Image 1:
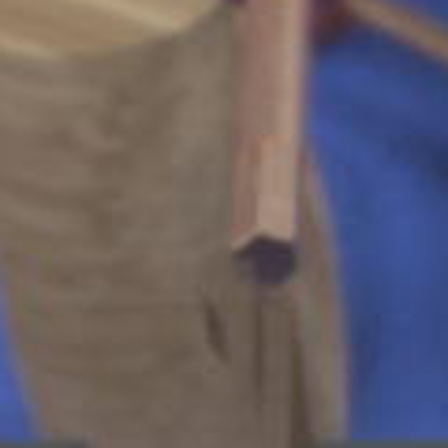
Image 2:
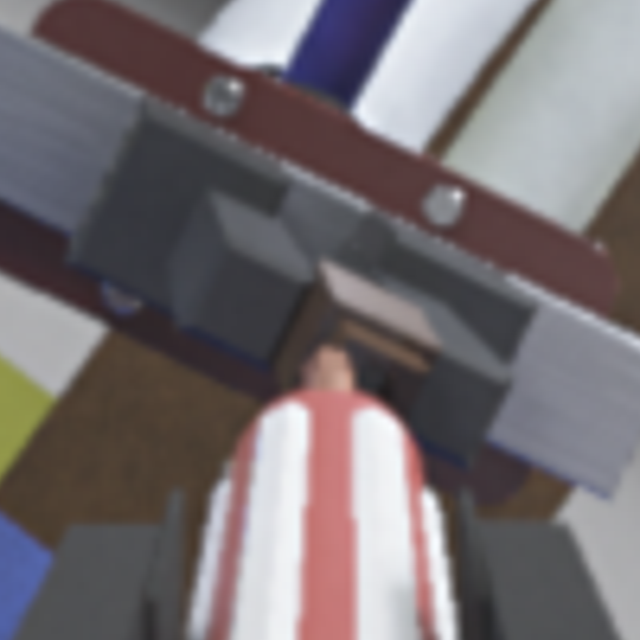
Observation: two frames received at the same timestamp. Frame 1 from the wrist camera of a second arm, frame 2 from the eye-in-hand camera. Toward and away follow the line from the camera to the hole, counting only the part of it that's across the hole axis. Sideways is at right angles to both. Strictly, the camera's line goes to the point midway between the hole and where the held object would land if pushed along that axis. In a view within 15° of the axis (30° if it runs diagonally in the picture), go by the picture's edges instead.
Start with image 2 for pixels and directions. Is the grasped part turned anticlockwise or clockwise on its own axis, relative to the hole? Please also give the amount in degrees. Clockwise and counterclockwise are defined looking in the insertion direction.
16° anticlockwise
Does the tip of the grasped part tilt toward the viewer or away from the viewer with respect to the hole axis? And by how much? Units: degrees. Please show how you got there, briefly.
If it were straight, the grasped part would be seen about 15° from end-on
It's seen about 11° from end-on
Its rear end leans 15 - 11 = 4° toward the viewer, so its tip points away from the viewer
Final answer: 4° away
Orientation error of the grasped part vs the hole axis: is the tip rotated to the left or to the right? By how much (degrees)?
4° right
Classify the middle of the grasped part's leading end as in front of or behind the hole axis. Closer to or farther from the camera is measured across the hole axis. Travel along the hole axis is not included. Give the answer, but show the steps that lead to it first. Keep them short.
Image 2: tip at (328, 370), hole at (370, 390)
Image 1: tip at (266, 259), hole at (180, 318)
Let g be the gap along the axis, d the offset away from image 2's camera, and s the offset to the right in image 2
s ≈ -2.9 mm
In image 2 it looks -3.1 mm out along the axis: 0.27 g + 0.96 d + 0.02 s = -3.1
In image 1 it looks 2.9 mm out along the axis: 0.56 g - 0.5 d + 0.66 s = 2.9
Solving: g = 4.6 mm, d = -4.5 mm
Final answer: In front
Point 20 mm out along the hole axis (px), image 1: (162, 137)
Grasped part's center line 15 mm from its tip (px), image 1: (272, 126)
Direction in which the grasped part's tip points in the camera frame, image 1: [-0.04, 0.62, -0.78]
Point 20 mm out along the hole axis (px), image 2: (395, 451)
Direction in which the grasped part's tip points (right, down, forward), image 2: [-0.02, -0.01, 1.00]
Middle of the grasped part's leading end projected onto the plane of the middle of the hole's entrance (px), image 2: (323, 358)
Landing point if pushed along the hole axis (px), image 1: (272, 303)
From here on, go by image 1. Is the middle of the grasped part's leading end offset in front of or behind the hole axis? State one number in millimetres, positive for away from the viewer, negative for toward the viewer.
-0.2
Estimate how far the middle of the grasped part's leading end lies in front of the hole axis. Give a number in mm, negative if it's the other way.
0.2
